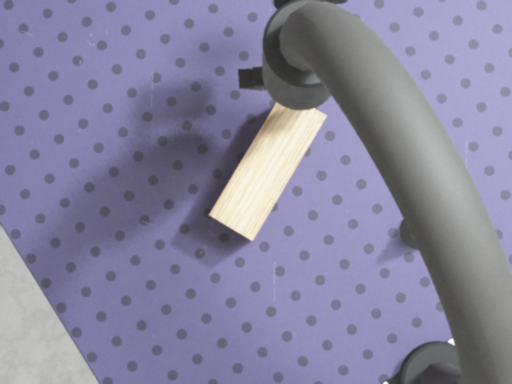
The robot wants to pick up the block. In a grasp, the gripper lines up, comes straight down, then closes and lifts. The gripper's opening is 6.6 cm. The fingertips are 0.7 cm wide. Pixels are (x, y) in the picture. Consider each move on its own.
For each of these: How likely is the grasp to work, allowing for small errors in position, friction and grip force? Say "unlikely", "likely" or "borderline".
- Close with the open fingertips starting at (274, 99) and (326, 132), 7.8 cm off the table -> unlikely
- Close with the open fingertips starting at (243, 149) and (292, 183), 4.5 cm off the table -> likely
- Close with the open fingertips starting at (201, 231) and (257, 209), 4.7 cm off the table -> unlikely
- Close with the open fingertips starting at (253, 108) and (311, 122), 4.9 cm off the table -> unlikely
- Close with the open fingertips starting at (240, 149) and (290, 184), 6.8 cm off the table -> borderline
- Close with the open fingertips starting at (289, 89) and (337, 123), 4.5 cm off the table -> unlikely
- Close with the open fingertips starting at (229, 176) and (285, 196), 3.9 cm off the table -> likely
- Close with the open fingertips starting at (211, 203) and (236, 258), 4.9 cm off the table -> unlikely
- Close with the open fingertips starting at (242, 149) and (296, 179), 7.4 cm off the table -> unlikely
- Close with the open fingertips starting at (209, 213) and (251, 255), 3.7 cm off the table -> unlikely
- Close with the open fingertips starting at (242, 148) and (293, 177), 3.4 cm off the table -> likely
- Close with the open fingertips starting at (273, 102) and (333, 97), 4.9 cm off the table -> unlikely
